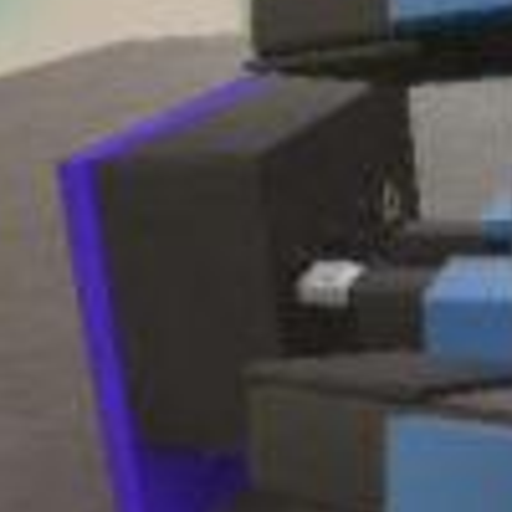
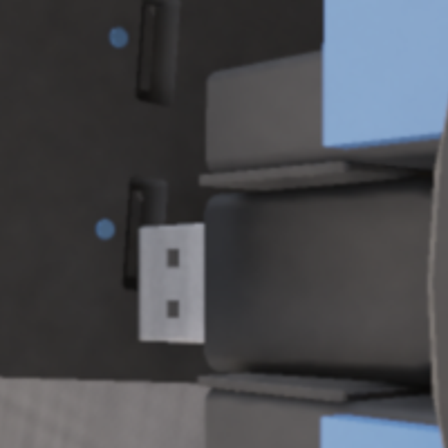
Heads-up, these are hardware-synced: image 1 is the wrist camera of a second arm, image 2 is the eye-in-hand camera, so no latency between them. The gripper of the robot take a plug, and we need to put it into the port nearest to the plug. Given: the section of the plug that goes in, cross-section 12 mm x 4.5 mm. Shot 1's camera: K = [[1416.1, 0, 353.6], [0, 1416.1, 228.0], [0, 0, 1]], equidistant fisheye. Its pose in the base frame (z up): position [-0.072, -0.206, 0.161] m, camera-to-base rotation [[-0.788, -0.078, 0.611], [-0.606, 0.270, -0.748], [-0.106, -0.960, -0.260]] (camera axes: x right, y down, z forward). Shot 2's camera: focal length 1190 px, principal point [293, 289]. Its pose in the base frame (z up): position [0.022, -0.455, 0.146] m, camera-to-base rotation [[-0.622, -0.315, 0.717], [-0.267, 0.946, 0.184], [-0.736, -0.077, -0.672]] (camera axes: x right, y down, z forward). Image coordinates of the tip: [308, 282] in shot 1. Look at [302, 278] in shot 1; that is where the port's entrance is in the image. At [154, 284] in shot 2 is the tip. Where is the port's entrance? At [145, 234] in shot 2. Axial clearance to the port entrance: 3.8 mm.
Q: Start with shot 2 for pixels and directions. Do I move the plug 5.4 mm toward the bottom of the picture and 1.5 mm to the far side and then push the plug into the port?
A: No. That move goes the wrong way. Swing the plug's rear end 4° to the near side, pivoting on its tip. Roll it 4° clockwise, as seen from its rear end. Move the plug 5.4 mm toward the top of the picture and 1.5 mm to the far side. Then guide it straight in.
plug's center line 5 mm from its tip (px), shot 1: [330, 283]
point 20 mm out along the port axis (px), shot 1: [387, 278]
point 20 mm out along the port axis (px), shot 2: [262, 229]
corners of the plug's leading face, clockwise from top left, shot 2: [138, 227], [170, 229], [170, 338], [138, 340]
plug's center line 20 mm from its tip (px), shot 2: [287, 282]
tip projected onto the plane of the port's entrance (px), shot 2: [134, 283]
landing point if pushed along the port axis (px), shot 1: [292, 282]
